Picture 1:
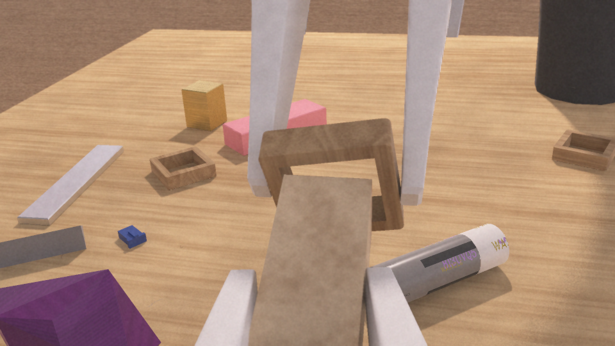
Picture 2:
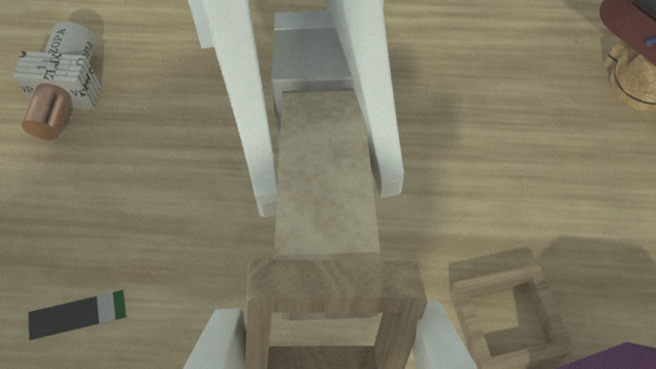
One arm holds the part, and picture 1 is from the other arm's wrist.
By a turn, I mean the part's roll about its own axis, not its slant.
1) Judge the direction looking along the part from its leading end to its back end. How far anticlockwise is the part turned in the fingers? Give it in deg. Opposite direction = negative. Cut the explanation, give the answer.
8
